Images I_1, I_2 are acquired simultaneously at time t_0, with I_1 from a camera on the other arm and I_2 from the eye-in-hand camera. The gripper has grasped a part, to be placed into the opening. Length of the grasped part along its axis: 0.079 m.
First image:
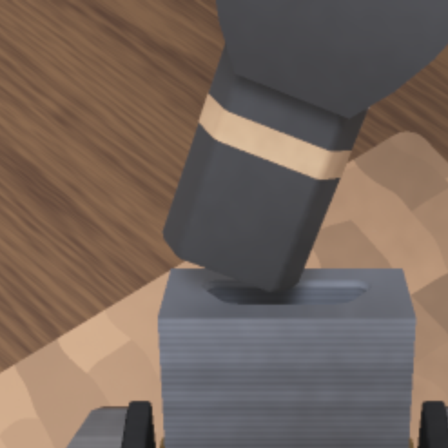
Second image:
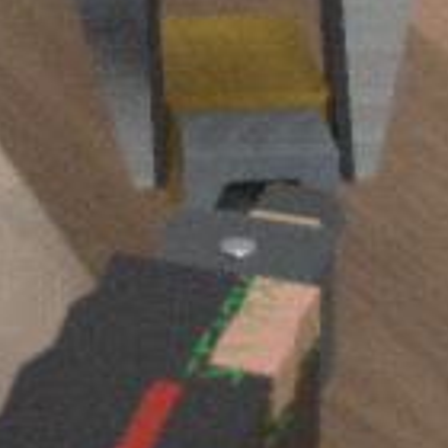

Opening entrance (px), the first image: (286, 291)
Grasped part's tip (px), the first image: (227, 268)
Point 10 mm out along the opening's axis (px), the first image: (286, 136)
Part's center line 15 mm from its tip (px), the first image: (312, 37)
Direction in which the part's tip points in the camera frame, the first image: [-0.35, 0.81, 0.47]
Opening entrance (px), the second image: (263, 200)
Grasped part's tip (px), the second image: (302, 198)
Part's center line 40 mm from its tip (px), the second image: (193, 391)
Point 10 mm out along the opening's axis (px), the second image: (276, 244)
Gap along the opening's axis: 1.9 mm
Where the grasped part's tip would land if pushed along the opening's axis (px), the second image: (299, 191)
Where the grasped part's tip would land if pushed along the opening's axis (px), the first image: (228, 296)
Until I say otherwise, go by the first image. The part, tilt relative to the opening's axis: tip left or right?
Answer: Left
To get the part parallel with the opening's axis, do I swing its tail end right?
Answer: No
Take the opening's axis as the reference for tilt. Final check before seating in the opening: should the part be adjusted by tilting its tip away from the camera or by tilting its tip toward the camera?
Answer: It should be adjusted by tilting its tip 2.5° toward the camera.
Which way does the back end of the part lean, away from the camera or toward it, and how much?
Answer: Toward the camera, 2.5 degrees.
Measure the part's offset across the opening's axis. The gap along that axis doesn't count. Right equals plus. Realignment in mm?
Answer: 3.8 mm
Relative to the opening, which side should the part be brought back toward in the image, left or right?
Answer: Right
